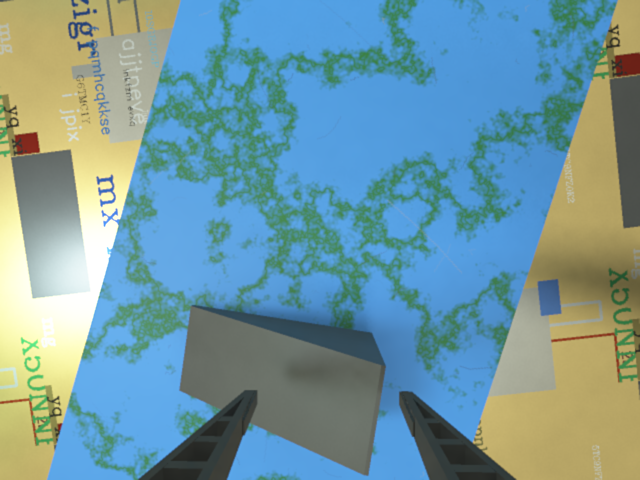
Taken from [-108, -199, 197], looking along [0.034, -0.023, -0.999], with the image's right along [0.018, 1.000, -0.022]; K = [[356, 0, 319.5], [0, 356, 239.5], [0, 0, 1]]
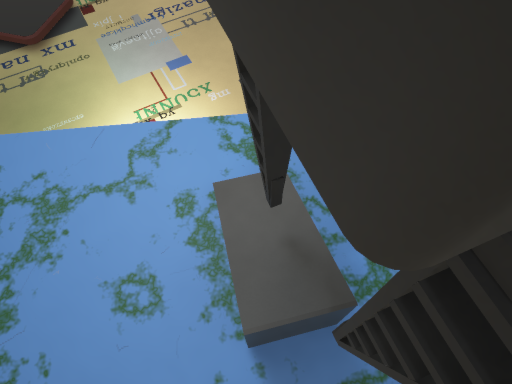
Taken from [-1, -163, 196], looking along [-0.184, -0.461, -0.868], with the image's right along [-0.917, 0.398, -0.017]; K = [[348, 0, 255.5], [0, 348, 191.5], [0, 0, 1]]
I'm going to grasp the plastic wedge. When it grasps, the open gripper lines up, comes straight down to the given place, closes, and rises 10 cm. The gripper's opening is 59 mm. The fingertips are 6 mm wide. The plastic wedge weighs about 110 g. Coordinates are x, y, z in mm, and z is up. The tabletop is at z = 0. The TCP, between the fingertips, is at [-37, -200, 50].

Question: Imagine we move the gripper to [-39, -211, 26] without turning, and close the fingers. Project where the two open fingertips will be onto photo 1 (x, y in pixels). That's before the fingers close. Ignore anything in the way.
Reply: [244, 369] and [365, 370]

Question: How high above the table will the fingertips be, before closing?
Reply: 26 mm

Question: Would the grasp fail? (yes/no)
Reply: yes

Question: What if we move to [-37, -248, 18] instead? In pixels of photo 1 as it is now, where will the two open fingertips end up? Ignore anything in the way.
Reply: [176, 367] and [291, 368]

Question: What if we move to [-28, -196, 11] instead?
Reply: [279, 378] and [390, 379]

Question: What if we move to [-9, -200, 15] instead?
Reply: [272, 418] and [385, 419]
